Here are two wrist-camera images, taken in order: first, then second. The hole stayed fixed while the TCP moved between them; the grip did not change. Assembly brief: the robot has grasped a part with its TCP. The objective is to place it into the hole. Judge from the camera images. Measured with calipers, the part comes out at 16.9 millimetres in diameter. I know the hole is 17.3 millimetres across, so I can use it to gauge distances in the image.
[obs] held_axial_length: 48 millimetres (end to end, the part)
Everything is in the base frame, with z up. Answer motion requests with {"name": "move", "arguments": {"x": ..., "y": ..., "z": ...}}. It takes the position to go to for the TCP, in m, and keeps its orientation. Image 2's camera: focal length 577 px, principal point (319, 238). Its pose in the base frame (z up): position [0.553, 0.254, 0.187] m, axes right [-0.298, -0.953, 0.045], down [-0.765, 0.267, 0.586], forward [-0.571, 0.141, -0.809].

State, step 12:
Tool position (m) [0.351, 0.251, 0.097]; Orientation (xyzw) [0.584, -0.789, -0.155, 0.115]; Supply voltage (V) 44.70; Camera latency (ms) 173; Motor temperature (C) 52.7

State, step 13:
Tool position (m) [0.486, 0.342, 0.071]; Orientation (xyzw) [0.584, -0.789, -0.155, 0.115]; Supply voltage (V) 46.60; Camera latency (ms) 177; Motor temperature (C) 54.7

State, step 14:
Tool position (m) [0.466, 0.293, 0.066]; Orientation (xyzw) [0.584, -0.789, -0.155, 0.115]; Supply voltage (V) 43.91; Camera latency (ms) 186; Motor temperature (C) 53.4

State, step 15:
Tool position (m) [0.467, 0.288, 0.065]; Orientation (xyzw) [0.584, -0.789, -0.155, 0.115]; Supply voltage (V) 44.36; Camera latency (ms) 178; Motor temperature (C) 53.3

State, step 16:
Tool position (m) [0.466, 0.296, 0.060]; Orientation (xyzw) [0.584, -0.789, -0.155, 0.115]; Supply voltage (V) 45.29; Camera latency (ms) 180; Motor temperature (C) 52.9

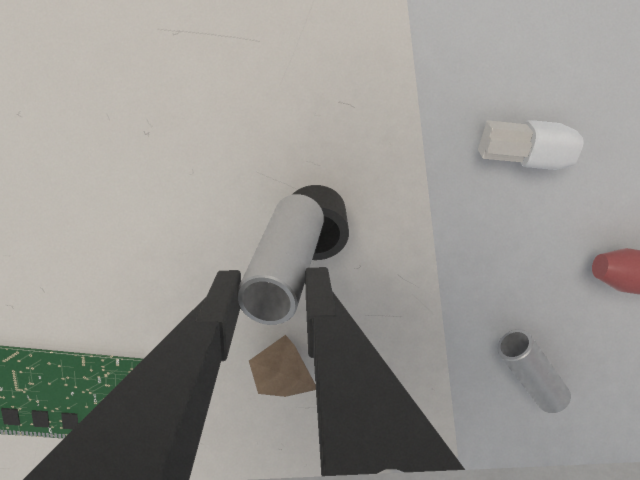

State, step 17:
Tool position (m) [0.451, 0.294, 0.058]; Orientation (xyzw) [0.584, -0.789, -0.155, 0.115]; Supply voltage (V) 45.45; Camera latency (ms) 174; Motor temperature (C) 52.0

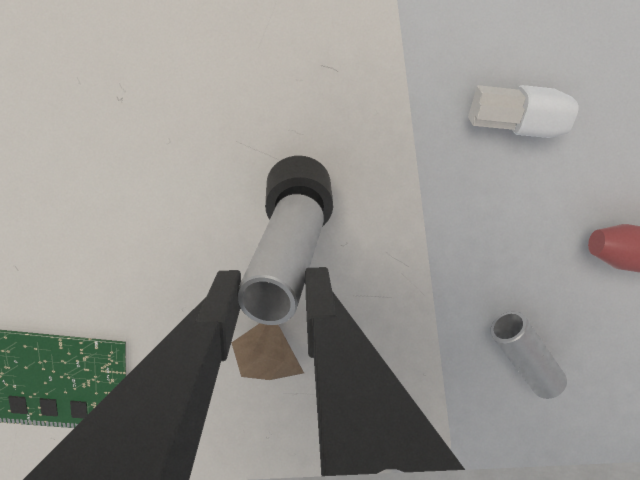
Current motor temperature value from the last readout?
52.0 C
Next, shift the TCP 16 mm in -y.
{"name": "move", "arguments": {"x": 0.451, "y": 0.278, "z": 0.058}}
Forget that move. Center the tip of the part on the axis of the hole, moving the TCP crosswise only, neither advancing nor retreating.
{"name": "move", "arguments": {"x": 0.450, "y": 0.294, "z": 0.058}}
